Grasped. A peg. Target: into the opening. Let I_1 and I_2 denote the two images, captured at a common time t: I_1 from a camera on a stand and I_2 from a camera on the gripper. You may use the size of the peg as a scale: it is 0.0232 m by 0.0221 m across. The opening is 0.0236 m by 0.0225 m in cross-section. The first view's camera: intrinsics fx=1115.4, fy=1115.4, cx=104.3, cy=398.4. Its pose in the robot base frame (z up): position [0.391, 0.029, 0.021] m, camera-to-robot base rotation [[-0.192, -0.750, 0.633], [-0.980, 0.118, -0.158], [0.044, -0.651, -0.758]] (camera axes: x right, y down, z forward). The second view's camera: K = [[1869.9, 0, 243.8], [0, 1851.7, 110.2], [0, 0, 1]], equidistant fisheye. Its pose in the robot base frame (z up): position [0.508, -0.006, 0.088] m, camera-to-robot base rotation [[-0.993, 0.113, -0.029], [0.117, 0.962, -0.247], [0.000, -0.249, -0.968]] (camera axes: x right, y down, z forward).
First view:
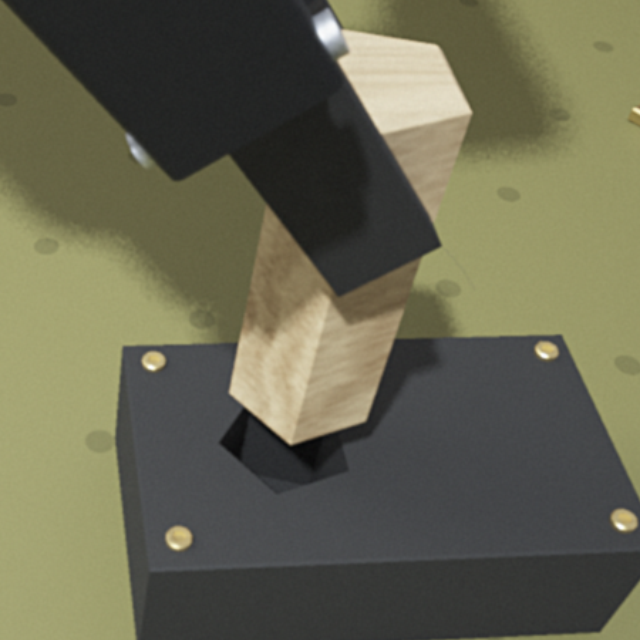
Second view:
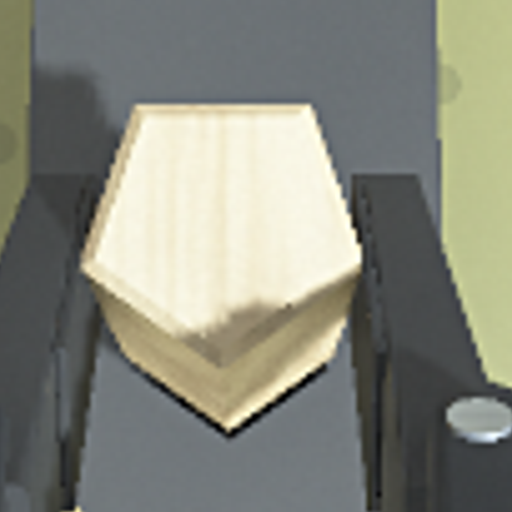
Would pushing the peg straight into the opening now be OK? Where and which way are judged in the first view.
Yes. It's lined up and straight, so push it straight in.
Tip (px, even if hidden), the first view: (298, 395)
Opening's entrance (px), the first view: (286, 440)
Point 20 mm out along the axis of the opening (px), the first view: (306, 366)
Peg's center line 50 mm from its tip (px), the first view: (361, 158)
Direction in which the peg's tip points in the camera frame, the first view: [-0.04, 0.65, 0.76]
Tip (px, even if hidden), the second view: (229, 324)
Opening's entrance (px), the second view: (229, 339)
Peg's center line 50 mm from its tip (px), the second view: (223, 248)
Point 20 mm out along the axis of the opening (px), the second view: (228, 316)
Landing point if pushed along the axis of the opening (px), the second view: (229, 338)
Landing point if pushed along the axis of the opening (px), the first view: (286, 440)
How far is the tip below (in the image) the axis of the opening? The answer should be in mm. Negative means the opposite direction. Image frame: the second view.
0.0
